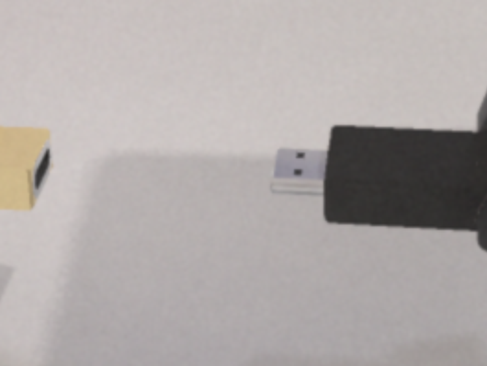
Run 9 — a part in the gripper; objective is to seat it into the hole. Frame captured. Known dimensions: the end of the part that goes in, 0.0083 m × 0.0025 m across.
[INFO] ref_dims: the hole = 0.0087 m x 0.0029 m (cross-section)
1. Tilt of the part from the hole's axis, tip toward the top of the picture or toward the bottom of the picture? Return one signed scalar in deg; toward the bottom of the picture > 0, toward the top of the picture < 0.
-1
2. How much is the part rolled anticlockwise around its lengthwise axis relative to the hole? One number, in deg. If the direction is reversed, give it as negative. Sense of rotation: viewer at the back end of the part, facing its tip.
9
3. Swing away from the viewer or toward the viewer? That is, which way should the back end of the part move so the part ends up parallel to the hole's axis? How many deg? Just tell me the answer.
0 deg
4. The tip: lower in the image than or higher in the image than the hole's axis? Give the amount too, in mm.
higher, 1 mm
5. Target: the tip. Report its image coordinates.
[273, 170]
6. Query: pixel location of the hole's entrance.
[42, 168]
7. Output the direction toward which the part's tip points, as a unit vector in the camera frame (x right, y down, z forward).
[-0.99, -0.04, 0.14]
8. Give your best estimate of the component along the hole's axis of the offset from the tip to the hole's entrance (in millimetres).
31 mm
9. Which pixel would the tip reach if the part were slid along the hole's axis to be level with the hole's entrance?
[42, 162]
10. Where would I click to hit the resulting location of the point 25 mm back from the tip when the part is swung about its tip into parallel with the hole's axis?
[468, 176]
